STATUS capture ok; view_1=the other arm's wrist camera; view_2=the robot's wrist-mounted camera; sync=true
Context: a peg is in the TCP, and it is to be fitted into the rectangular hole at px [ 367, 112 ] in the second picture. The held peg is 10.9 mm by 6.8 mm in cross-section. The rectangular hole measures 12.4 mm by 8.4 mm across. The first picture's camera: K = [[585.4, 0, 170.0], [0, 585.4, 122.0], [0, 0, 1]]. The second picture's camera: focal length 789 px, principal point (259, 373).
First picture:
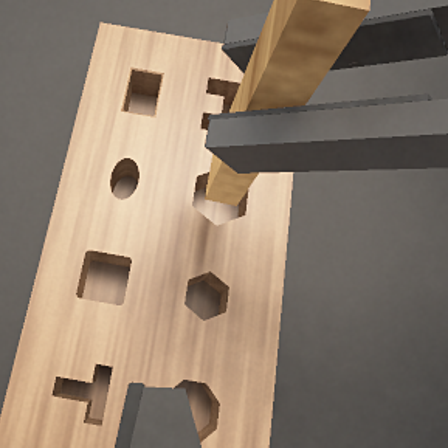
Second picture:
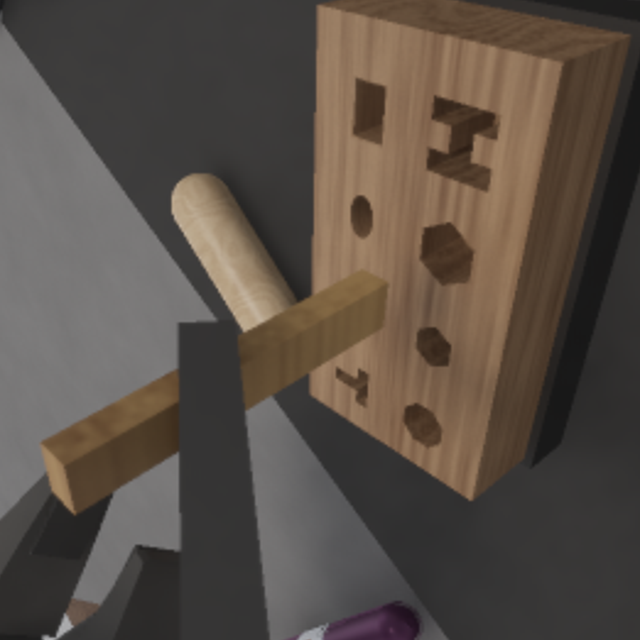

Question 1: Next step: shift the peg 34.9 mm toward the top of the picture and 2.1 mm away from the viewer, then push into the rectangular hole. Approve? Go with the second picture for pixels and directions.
Yes. It's already straight, so go ahead.

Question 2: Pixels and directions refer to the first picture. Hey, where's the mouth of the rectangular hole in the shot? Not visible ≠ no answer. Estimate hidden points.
(142, 91)

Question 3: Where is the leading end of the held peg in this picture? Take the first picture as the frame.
(224, 178)

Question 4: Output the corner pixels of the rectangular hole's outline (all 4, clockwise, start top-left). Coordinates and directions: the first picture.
(131, 68), (162, 74), (154, 115), (122, 110)

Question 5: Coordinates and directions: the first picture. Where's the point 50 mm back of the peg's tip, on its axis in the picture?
(282, 67)

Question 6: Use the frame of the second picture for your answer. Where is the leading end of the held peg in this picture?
(373, 298)

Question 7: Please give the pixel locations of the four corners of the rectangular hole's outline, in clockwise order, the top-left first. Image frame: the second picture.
(354, 78), (385, 87), (380, 146), (351, 136)

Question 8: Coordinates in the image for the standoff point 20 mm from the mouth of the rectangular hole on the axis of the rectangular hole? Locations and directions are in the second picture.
(299, 138)

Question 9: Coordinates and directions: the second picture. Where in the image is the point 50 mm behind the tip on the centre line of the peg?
(176, 411)

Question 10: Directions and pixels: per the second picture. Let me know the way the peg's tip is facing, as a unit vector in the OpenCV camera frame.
[0.74, -0.43, 0.52]

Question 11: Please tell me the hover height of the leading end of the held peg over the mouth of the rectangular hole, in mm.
20.8 mm

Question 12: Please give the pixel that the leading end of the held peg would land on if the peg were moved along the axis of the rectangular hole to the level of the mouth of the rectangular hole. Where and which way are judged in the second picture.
(438, 262)

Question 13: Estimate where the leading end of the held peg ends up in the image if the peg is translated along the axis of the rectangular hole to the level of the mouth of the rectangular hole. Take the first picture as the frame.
(213, 204)

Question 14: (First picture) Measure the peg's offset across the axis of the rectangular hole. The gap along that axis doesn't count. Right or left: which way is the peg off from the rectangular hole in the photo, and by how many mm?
Right, 22.6 mm

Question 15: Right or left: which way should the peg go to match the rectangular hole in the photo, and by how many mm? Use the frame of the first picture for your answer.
Left, 22.6 mm
